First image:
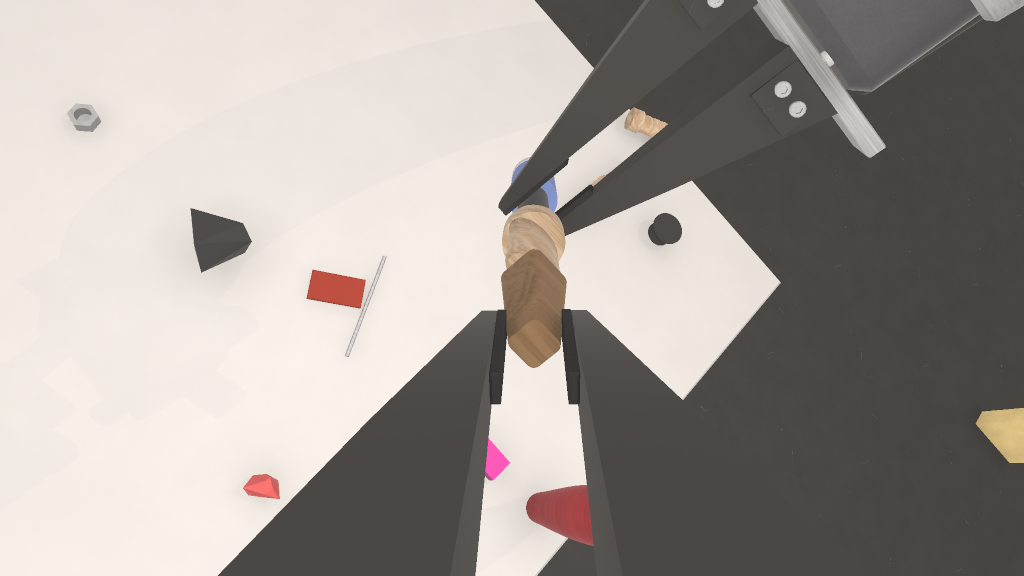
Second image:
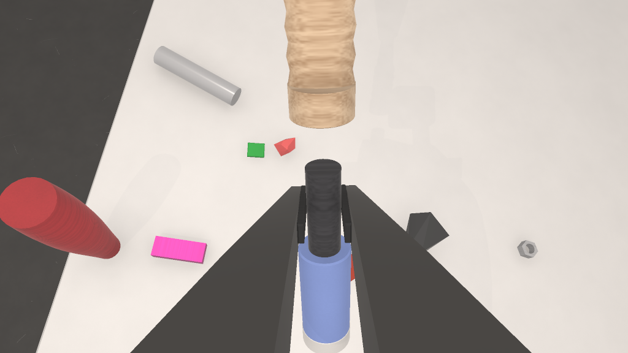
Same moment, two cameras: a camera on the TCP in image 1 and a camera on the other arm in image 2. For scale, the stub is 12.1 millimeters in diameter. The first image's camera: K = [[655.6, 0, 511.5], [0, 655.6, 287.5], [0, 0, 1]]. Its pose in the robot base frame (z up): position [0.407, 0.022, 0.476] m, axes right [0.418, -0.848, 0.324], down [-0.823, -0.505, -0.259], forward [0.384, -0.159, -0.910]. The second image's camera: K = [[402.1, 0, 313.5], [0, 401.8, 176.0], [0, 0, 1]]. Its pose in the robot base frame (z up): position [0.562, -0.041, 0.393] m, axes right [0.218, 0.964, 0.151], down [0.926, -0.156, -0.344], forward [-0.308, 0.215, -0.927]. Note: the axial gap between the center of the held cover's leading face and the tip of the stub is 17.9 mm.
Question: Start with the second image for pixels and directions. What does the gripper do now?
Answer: It's lined up and straight, so push it straight on.
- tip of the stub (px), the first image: [533, 220]
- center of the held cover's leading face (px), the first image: [533, 234]
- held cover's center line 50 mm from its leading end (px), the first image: [533, 285]
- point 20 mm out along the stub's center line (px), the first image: [533, 236]
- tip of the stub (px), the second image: [323, 167]
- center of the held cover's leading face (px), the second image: [322, 116]
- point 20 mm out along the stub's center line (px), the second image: [321, 109]
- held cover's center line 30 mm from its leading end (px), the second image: [320, 11]
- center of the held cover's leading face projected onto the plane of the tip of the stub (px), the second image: [323, 167]
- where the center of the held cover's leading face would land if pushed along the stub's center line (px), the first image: [533, 220]
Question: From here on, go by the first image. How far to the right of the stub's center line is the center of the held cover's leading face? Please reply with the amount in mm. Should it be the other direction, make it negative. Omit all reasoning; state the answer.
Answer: 0.0
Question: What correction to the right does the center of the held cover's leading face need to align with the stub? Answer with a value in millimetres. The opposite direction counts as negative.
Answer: 0.0
